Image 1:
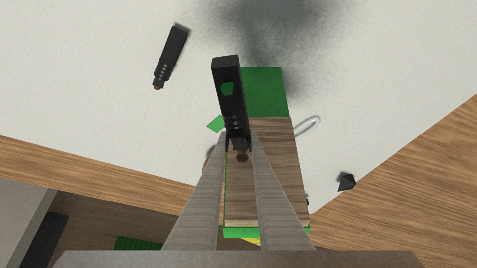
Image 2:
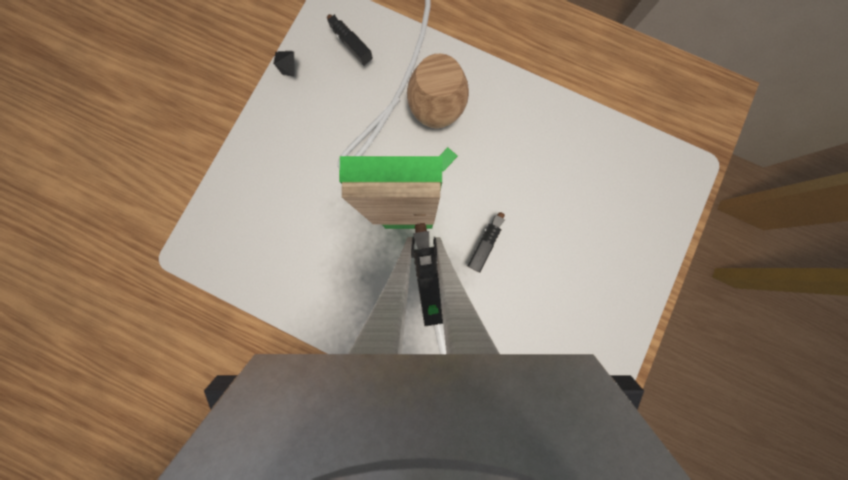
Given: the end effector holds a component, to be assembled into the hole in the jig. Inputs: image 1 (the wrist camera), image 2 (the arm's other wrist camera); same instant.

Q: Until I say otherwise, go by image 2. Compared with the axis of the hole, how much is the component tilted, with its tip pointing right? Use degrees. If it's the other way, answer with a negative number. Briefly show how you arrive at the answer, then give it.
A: Tip at [419, 223]
50 mm back along its center line: [431, 296]
If it were straight, that would be at [419, 299]
The difference has a component of 11.5 px right
At about 1.5 px/mm, that's 11.5 / 1.5 = 7.7 mm
Its tail end leans asin(7.7 / 50) = 9° that way, so its tip points left
Answer: -9
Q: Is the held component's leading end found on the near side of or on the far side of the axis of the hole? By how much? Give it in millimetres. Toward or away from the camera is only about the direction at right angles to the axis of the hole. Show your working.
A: Image 2: tip at [419, 223], hole at [419, 214]
Image 1: tip at [242, 151], hole at [242, 157]
Let g be the gap along the axis, d the offset away from image 2's camera, and s the offset to the right in image 2
s ≈ 0.0 mm
In image 2 it looks 5.7 mm out along the axis: 0.98 g + 0.19 d = 5.7
In image 1 it looks 4.1 mm out along the axis: 0.63 g + 0.77 d - 0.01 s = 4.1
Solving: g = 5.7 mm, d = 0.7 mm
Answer: 0.7 mm to the far side
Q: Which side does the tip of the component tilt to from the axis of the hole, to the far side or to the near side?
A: Near side
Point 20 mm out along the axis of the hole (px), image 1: [242, 137]
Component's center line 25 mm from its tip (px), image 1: [236, 122]
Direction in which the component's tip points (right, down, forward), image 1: [0.15, 0.76, 0.63]
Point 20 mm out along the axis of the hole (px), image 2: [419, 244]
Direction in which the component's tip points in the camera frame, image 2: [-0.15, -0.99, -0.01]
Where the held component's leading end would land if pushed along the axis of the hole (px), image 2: [419, 215]
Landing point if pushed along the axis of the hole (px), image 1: [242, 156]
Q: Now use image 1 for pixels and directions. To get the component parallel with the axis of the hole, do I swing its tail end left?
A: No
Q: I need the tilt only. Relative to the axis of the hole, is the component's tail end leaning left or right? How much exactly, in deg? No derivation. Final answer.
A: 9° left
